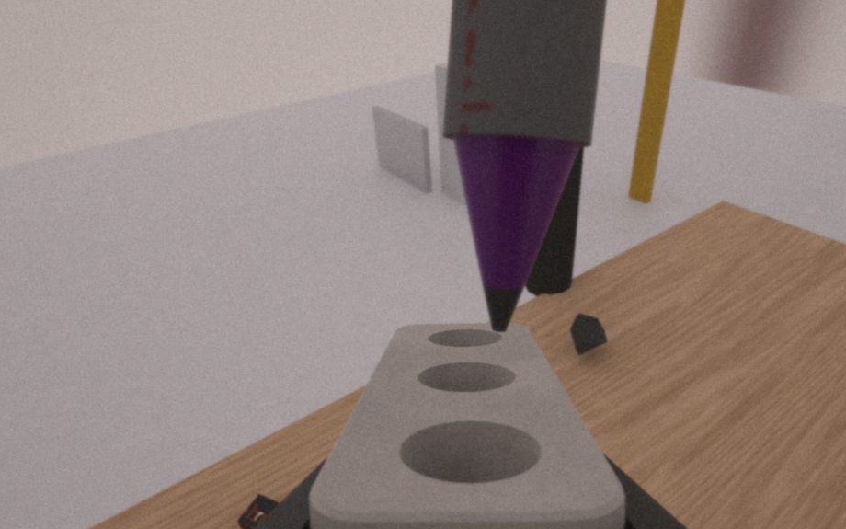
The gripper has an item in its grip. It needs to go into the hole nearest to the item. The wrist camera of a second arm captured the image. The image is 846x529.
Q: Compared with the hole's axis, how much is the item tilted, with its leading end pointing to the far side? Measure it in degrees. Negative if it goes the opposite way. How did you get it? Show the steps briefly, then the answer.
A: If it were straight, the item would be seen about 78° from end-on
It's seen about 75° from end-on
Its rear end leans 78 - 75 = 3° to the near side, so its leading end points to the far side
So: 3

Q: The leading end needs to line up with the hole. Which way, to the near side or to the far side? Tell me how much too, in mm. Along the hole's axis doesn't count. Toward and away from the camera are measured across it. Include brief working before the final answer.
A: Leading end at (499, 330), hole at (470, 448)
Gap along the axis ≈ 17.3 mm
Pushed straight in, it lands at (501, 457)
Its miss has a component of 8.7 px to the near side
Scale that way ≈ 3.23 px/mm
Offset = 8.7 / 3.23 = 2.7 mm
So: Far side, 2.7 mm

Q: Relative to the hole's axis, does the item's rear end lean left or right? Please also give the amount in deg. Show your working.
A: Leading end at (499, 330)
30 mm back along its center line: (519, 96)
If it were straight, that would be at (495, 98)
The difference has a component of 24.0 px right
At about 8.0 px/mm, that's 24.0 / 8.0 = 3.0 mm
Its rear end leans asin(3.0 / 30) = 6° that way, so its leading end points left
So: Right, 6°

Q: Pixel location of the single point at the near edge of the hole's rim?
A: (468, 483)

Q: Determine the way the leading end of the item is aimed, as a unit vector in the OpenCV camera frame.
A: [-0.07, 0.99, 0.14]
